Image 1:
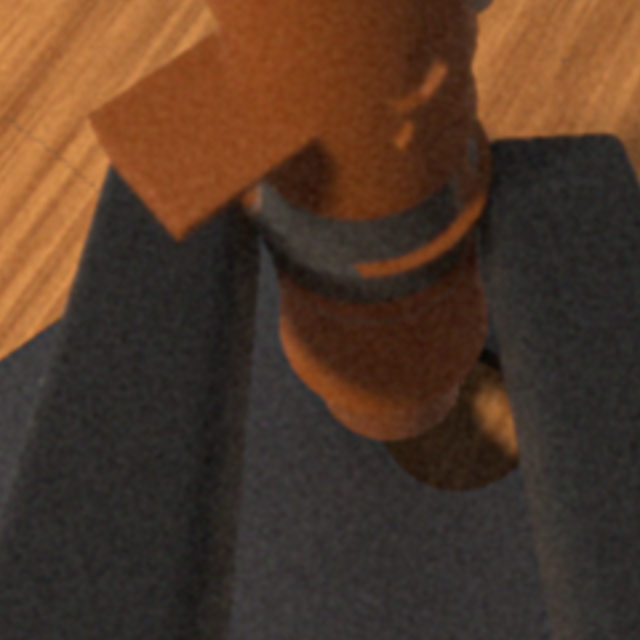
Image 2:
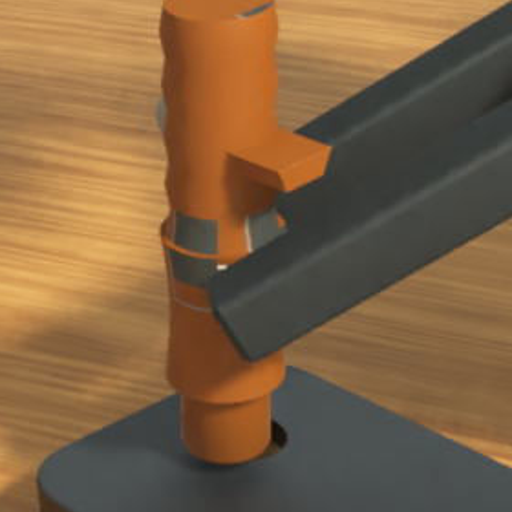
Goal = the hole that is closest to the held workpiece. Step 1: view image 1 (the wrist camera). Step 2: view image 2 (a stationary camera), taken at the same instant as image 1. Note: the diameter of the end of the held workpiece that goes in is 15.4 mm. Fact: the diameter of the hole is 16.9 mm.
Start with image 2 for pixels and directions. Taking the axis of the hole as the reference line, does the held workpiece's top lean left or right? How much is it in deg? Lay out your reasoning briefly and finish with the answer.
Tip at x=226, y=439
50 mm back along its center line: x=221, y=181
If it were straight, that would be at x=231, y=175
The difference has a component of 9.5 px left
At about 6.27 px/mm, that's 9.5 / 6.27 = 1.5 mm
Its top leans asin(1.5 / 50) = 2° that way, so its tip points right
=> 2 degrees left
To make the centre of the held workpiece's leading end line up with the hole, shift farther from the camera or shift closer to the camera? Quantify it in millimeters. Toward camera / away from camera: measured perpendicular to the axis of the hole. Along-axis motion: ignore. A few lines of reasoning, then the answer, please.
Image 2: tip at x=226, y=439, hole at x=240, y=436
Image 1: tip at x=391, y=374, hole at x=456, y=414
Let g be the gap along the axis, d the offset away from image 2's camera, and s the offset to the right in image 2
s ≈ -2.4 mm
In image 2 it looks -0.6 mm out along the axis: 0.85 g + 0.52 d = -0.6
In image 1 it looks -7.4 mm across the axis (right is positive): 1.0 d + 0.01 s = -7.4
Solving: g = 3.8 mm, d = -7.4 mm
=> 7.4 mm farther
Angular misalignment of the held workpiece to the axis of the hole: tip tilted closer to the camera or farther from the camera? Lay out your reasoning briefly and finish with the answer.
If it were straight, the held workpiece would be seen about 58° from end-on
It's seen about 56° from end-on
Its top leans 58 - 56 = 2° closer to the camera, so its tip points farther from the camera
=> farther
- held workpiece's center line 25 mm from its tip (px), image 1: x=376, y=262
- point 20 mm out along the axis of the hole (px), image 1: x=463, y=341
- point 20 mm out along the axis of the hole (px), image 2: x=242, y=338
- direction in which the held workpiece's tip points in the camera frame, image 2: [0.08, 0.84, 0.53]
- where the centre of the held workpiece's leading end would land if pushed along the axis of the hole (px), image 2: x=226, y=457
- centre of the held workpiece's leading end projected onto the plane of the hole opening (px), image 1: x=391, y=386
